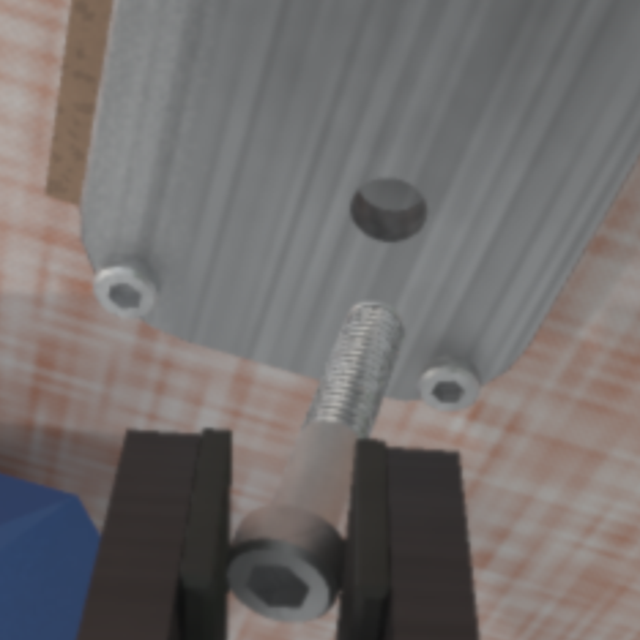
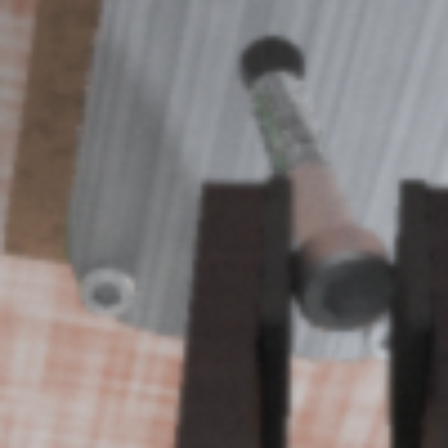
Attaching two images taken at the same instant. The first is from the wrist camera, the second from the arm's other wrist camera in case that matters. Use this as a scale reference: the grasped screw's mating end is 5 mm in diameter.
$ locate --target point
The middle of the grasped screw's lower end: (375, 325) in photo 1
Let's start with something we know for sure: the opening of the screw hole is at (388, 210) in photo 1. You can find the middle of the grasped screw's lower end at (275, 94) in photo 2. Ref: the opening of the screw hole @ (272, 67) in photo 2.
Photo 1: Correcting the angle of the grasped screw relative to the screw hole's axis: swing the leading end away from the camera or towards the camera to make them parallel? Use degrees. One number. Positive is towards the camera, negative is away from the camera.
6

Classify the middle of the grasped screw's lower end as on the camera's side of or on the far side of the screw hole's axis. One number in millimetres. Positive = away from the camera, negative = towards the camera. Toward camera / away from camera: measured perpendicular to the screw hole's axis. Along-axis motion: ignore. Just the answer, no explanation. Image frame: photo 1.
2.5

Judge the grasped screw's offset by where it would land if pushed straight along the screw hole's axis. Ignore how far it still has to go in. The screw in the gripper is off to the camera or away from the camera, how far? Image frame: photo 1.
Away from the camera, 2.5 mm.

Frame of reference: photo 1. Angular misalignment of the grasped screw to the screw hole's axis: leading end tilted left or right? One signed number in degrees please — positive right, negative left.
8

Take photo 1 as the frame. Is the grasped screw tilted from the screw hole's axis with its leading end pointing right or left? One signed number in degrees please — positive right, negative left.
8
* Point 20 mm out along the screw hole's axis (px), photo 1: (365, 377)
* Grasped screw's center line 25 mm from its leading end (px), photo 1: (295, 540)
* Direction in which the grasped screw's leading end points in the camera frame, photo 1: [0.24, -0.70, 0.67]
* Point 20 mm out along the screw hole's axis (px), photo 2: (283, 162)
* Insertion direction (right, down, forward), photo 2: [-0.07, -0.55, 0.83]
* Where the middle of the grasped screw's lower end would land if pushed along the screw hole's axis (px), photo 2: (269, 43)
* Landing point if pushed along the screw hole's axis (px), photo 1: (388, 234)

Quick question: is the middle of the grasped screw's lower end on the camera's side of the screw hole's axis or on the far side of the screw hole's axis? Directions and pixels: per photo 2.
Camera's side

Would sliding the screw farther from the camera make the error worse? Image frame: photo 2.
No

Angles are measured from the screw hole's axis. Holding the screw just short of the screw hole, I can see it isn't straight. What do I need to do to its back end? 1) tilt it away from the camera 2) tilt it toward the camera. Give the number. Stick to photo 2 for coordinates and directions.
2

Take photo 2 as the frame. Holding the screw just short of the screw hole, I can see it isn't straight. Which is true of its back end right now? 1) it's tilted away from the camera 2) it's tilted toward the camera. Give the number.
1
